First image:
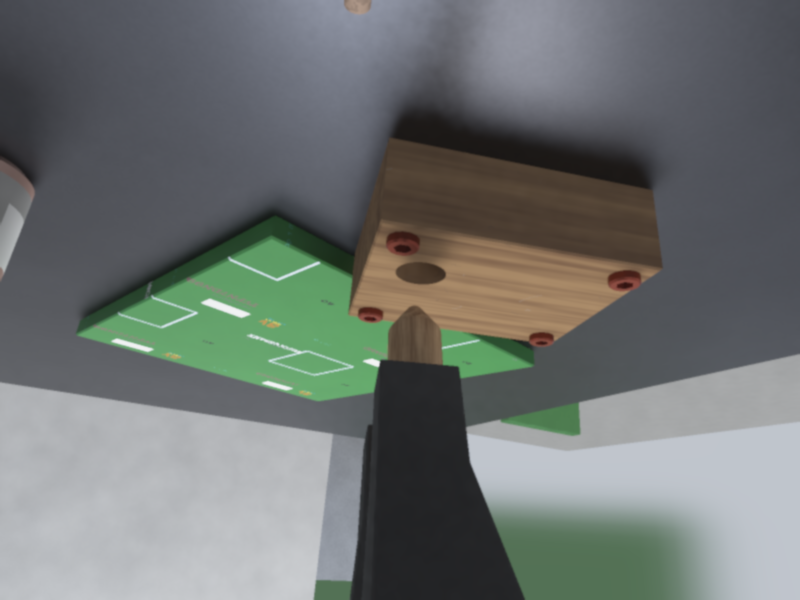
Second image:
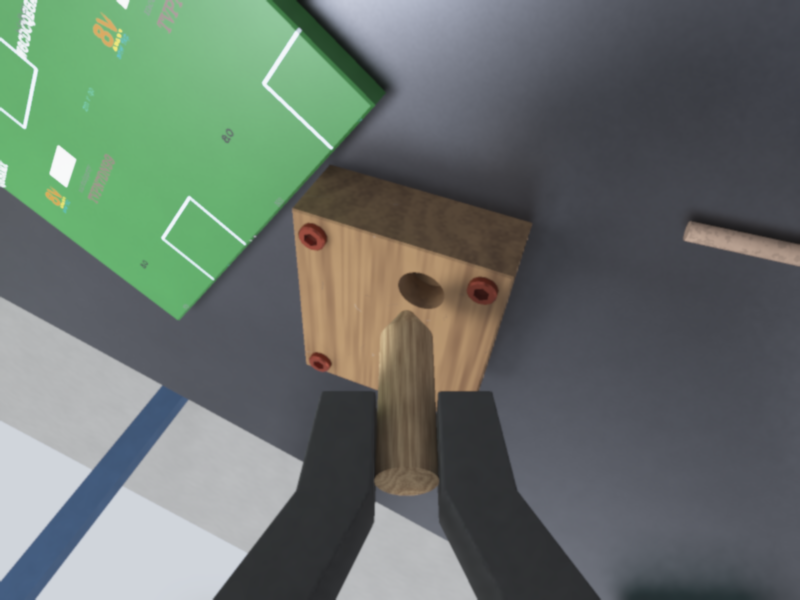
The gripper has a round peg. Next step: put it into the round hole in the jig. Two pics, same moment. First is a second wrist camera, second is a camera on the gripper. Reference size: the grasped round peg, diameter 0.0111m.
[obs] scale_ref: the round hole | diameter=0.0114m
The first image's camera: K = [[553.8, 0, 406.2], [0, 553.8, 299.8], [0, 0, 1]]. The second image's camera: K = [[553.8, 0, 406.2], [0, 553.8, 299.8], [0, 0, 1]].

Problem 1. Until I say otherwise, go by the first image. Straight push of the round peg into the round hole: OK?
Not yet. Tilt the round peg's tail end 3° to the left and 20° away from the viewer, pivoting on its tip. Move the round peg 0.09 cm to the right. Then slide it straight in.
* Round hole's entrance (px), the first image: (420, 273)
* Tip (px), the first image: (414, 310)
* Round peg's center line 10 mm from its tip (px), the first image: (414, 346)
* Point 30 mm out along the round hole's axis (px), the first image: (412, 406)
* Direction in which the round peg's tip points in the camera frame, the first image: [0.00, -0.73, 0.69]
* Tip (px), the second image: (406, 314)
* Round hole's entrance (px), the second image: (421, 291)
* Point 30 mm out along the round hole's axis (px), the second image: (370, 392)
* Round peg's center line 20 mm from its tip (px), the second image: (406, 391)
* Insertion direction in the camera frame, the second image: [0.35, -0.67, 0.65]
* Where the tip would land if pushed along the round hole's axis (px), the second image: (420, 288)
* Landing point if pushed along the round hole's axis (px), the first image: (416, 273)
